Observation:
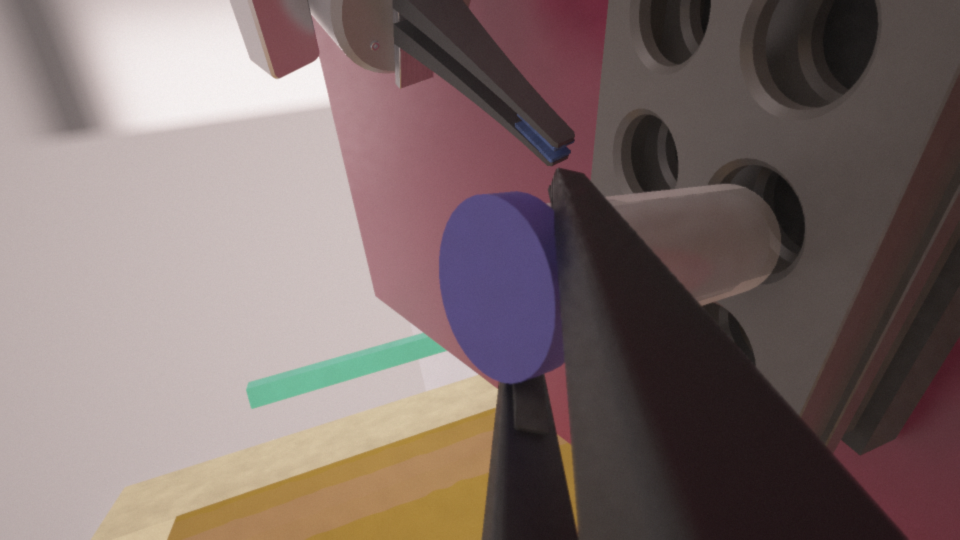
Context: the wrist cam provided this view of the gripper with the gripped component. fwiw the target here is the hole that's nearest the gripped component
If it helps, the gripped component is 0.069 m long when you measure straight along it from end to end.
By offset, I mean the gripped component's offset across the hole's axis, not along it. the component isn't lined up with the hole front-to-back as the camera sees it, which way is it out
back, away from the camera
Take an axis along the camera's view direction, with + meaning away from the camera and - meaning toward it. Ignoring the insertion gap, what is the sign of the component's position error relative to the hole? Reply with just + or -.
+
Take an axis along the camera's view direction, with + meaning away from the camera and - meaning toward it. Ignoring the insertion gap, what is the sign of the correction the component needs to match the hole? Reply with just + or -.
-
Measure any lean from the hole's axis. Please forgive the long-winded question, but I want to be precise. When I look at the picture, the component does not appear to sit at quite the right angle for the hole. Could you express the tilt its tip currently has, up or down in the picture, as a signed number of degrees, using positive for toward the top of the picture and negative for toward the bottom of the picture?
-2°
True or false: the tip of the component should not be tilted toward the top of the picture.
False
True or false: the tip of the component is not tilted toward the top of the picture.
True
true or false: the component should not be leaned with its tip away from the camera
true
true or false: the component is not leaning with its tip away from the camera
false
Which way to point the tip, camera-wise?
Toward the camera.
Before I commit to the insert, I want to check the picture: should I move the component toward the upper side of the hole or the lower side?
Move it toward the upper side in the picture.
